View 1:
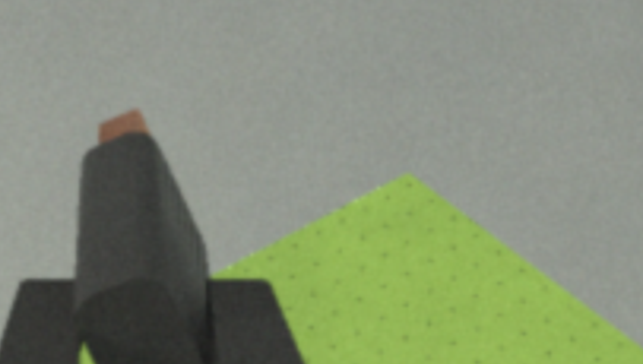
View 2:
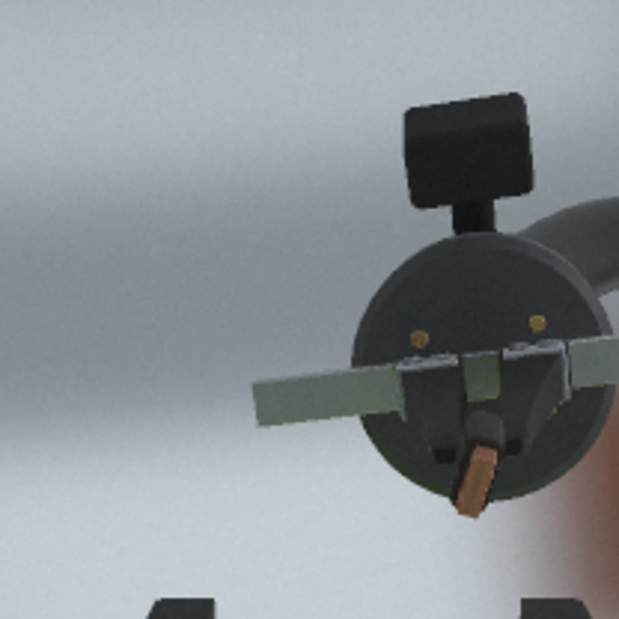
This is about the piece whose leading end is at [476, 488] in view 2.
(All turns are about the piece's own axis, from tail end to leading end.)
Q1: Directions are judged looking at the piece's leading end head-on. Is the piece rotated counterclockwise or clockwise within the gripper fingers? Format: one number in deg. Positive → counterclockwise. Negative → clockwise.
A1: -24

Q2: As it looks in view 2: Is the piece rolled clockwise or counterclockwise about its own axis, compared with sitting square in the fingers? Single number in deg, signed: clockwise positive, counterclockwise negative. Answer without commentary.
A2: 24

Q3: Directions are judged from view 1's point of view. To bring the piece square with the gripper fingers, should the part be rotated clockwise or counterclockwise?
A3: Clockwise

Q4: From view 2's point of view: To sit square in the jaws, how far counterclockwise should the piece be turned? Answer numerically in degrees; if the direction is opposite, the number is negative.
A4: 24
